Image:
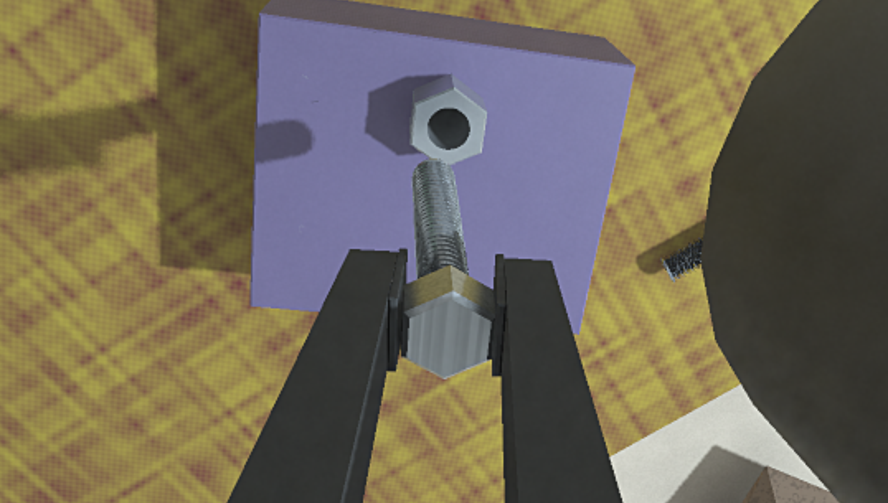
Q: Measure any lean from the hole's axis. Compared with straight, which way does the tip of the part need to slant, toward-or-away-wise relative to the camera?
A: Away from the camera
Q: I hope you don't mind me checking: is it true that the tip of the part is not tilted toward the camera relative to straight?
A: No
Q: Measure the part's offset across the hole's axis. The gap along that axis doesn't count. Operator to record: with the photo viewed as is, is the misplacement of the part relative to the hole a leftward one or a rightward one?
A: Leftward
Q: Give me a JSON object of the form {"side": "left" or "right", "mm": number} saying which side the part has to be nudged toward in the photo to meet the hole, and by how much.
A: {"side": "right", "mm": 4.2}
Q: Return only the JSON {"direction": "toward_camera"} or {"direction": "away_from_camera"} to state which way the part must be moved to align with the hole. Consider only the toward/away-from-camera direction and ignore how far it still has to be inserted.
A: {"direction": "toward_camera"}
